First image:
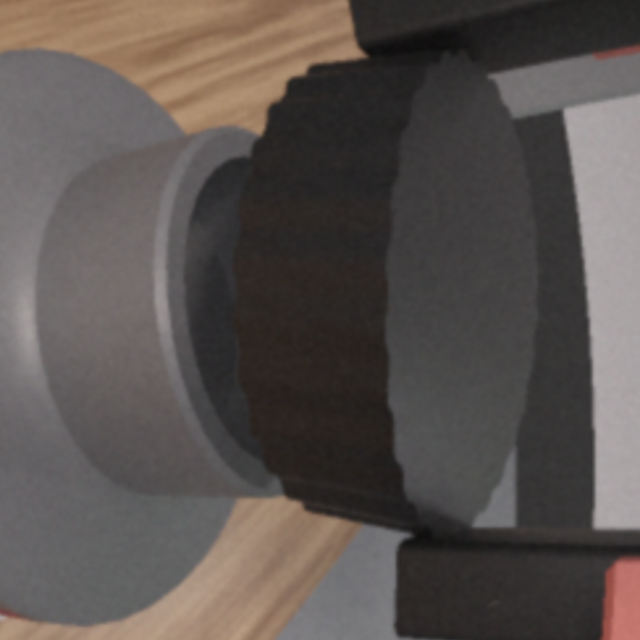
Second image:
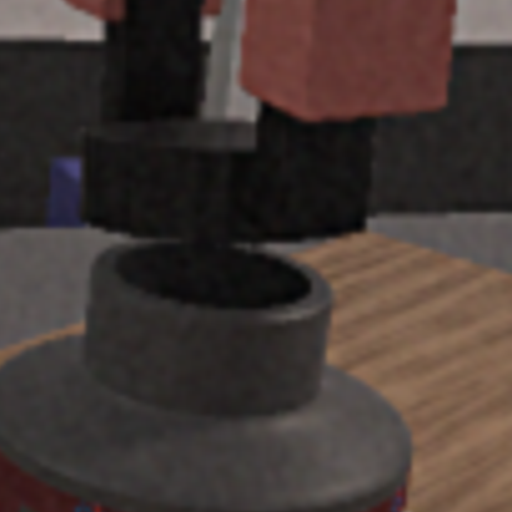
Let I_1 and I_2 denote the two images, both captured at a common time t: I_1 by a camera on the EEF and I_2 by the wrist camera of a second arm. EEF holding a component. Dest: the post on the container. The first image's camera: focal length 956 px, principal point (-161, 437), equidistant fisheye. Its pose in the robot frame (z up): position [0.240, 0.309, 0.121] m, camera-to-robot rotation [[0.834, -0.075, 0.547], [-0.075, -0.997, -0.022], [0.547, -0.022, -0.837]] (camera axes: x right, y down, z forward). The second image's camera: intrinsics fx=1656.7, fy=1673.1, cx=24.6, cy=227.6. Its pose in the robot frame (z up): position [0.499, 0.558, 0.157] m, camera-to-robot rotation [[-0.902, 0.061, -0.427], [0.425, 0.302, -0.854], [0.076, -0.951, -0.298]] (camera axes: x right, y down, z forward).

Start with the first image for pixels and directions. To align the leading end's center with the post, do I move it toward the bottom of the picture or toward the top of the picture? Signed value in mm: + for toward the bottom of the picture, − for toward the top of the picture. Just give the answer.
1.0
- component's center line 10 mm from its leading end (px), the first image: (431, 293)
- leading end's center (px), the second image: (219, 220)
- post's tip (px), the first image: (273, 308)
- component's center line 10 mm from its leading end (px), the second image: (221, 164)
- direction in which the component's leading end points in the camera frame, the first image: [-0.55, -0.13, 0.82]
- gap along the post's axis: 10.5 mm
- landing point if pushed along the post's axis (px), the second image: (213, 276)
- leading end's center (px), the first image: (351, 289)
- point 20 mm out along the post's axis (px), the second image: (224, 167)
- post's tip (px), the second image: (212, 274)
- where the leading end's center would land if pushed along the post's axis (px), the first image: (274, 299)
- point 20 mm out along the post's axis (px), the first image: (426, 289)
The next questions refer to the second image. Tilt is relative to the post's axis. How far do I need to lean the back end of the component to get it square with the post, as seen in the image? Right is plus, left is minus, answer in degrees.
5°
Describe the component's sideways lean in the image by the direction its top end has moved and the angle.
Left, 5°
